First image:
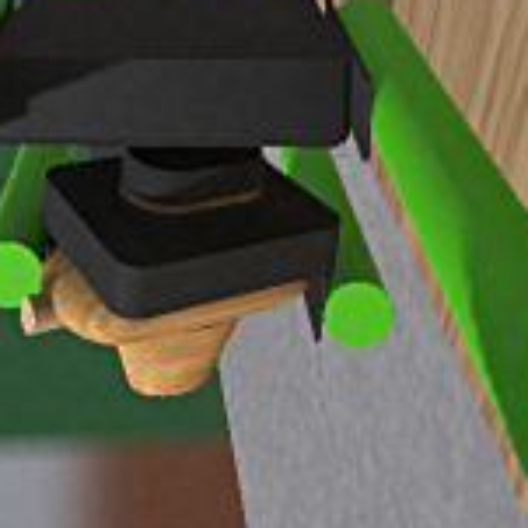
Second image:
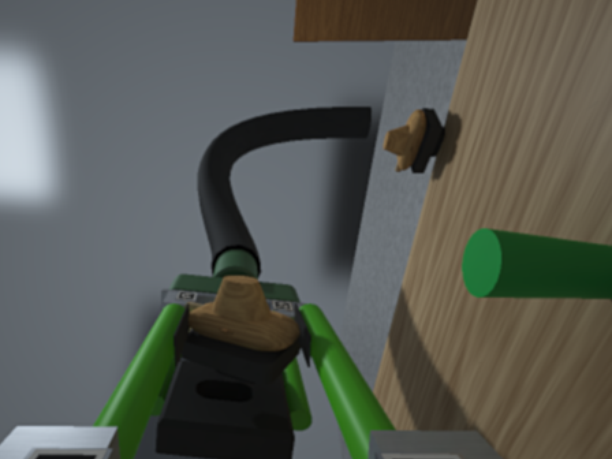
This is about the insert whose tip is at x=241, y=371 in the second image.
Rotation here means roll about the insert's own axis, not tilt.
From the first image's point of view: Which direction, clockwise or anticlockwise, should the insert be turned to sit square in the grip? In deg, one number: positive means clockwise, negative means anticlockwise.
30

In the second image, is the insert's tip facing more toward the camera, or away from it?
Away
